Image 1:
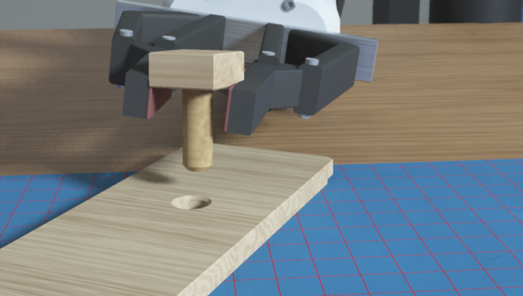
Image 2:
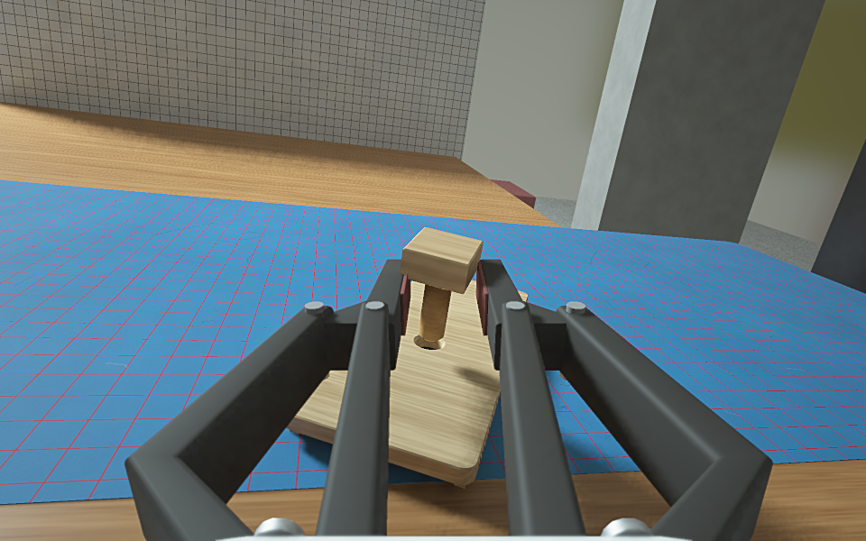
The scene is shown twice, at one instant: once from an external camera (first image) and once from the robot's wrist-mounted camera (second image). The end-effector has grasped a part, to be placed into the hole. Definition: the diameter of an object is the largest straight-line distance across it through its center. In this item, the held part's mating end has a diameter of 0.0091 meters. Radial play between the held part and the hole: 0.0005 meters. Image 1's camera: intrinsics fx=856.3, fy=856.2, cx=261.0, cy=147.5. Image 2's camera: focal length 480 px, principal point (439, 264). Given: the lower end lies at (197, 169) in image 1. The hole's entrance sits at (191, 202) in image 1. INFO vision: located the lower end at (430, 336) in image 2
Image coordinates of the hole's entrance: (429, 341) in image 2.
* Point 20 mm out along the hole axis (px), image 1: (189, 137)
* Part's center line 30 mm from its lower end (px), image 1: (197, 71)
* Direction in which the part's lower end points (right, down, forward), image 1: [-0.01, 0.99, 0.16]
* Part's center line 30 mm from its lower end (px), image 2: (442, 260)
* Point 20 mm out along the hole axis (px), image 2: (436, 292)
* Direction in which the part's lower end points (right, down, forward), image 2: [-0.14, 0.89, 0.44]
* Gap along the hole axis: 7.0 mm
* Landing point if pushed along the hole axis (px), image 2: (428, 354)
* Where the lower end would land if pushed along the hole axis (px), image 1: (198, 191)
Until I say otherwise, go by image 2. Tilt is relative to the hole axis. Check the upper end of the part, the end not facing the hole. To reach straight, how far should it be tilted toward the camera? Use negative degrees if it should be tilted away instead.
-7°
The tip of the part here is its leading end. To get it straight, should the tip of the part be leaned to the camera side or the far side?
Lean it 7° to the camera side.
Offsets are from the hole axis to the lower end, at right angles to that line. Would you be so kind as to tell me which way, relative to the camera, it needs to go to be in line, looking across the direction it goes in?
Away from the camera
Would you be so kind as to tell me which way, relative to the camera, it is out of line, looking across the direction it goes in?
Toward the camera
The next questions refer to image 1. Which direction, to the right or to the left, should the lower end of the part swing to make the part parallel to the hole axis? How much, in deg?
Right, 1°
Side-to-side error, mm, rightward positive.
2.2 mm
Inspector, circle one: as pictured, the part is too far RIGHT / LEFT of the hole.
Right
